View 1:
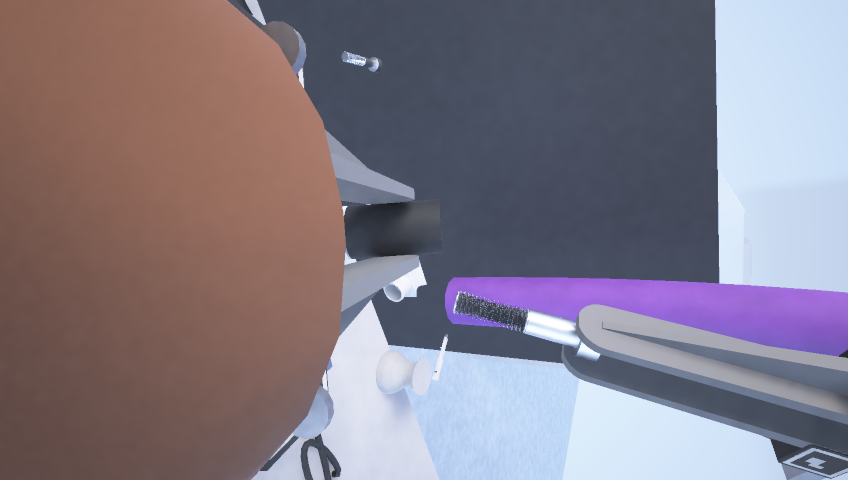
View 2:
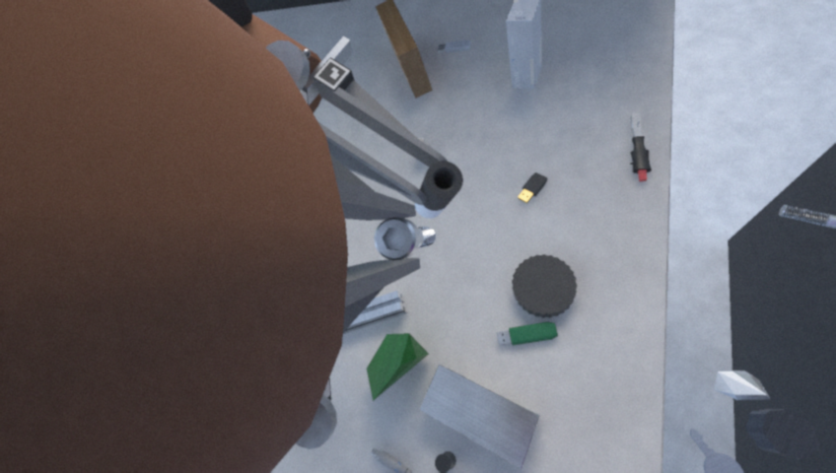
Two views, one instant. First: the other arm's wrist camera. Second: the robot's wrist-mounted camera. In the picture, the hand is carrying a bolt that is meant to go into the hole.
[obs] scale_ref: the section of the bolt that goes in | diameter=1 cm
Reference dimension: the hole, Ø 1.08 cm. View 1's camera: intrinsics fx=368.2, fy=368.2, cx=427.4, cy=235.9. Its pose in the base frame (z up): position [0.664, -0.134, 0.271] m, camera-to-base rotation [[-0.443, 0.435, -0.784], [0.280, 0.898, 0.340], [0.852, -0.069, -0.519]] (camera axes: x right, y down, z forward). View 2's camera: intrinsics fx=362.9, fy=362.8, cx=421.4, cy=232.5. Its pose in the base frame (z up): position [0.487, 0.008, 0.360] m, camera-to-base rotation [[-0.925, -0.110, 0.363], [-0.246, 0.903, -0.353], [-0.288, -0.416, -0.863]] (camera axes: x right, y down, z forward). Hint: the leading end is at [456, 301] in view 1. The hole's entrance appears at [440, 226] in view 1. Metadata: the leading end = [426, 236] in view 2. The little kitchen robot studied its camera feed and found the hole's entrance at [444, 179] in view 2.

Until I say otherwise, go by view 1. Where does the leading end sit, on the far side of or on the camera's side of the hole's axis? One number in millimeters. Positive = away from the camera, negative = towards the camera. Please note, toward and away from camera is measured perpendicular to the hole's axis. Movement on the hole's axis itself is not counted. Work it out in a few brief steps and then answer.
View 1: leading end at [456, 301], hole at [440, 226]
View 2: leading end at [426, 236], hole at [444, 179]
Let g be the gap along the axis, d the offset away from view 1's camera, and s the offset downward in view 1
s ≈ 30.2 mm
In view 1 it looks 4.2 mm out along the axis: 1.0 g = 4.2
In view 2 it looks 7.1 mm across the axis (right is positive): 0.98 d - 0.19 s = 7.1
Solving: g = 4.2 mm, d = 13.1 mm
=> 13.1
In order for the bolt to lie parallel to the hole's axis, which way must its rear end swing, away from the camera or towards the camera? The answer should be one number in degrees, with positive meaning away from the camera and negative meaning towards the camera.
9
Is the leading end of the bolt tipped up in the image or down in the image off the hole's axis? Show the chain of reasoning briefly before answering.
Leading end at [456, 301]
30 mm back along its center line: [530, 322]
If it were straight, that would be at [529, 296]
The difference has a component of 23.5 px down in the image
At about 2.53 px/mm, that's 23.5 / 2.53 = 9.3 mm
Its rear end leans asin(9.3 / 30) = 18° that way, so its leading end points up in the image
=> Up
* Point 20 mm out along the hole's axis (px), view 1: [493, 222]
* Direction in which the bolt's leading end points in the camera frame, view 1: [-0.95, -0.23, 0.21]
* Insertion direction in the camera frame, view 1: [-1.00, 0.07, 0.04]
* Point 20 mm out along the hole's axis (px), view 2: [451, 167]
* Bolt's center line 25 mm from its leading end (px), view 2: [414, 237]
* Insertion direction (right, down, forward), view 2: [-0.11, 0.13, 0.99]
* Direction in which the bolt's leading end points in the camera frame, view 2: [0.21, 0.00, 0.98]
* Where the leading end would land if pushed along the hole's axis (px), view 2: [425, 237]
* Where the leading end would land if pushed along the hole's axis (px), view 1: [446, 302]
